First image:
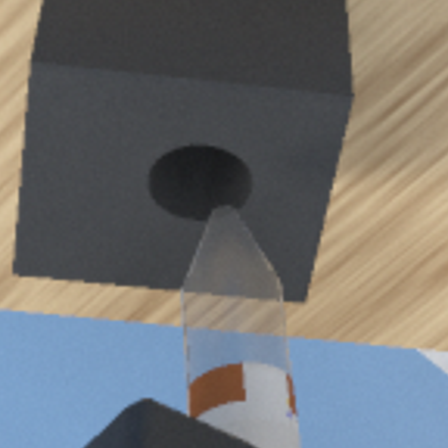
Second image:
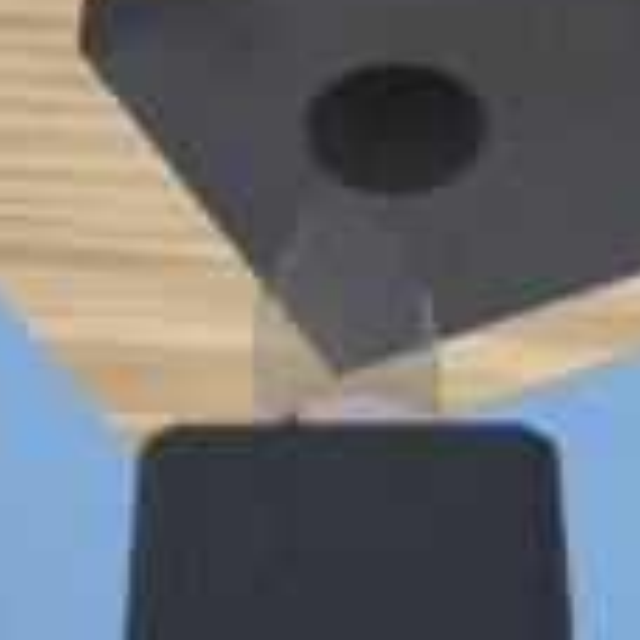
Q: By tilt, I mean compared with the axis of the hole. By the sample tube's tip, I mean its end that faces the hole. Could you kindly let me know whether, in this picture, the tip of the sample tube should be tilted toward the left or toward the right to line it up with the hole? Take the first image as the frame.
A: The tip should be tilted toward the right.
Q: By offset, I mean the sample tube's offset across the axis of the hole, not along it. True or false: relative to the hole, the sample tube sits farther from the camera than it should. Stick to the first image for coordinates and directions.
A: False
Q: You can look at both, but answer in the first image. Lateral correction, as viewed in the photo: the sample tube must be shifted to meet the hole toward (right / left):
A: Left
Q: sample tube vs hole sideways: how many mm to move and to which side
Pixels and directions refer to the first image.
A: 3 mm, left
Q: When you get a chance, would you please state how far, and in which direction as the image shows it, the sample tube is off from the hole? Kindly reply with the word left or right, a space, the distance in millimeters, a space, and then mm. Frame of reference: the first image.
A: right 3 mm
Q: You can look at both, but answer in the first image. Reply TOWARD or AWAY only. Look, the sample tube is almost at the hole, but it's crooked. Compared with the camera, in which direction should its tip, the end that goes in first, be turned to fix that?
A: AWAY
